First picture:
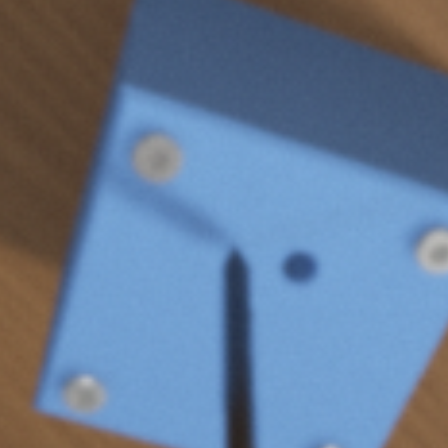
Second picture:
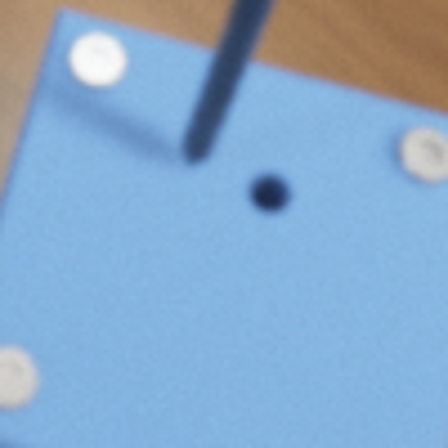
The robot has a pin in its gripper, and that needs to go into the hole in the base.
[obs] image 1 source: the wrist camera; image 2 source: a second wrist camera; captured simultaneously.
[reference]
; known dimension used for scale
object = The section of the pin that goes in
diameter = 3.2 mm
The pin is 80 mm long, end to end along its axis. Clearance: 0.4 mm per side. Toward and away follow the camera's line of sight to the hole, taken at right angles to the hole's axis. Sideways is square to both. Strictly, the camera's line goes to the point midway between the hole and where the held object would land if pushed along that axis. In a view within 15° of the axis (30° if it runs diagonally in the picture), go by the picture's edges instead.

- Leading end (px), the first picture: (235, 247)
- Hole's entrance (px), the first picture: (299, 268)
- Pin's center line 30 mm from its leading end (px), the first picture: (239, 411)
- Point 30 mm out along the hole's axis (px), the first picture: (303, 434)
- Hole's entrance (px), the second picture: (268, 191)
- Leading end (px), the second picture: (190, 165)
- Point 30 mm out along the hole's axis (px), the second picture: (327, 53)
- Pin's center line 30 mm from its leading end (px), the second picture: (244, 23)
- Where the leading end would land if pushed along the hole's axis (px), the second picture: (189, 165)
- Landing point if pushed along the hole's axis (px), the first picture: (235, 246)
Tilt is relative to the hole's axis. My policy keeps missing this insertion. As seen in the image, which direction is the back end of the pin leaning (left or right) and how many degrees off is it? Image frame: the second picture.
Right, 2 degrees
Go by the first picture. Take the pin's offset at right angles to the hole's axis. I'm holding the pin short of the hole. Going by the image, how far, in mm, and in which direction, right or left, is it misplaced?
7.1 mm, left
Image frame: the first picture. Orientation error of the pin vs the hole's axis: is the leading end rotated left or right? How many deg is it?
Left, 2°
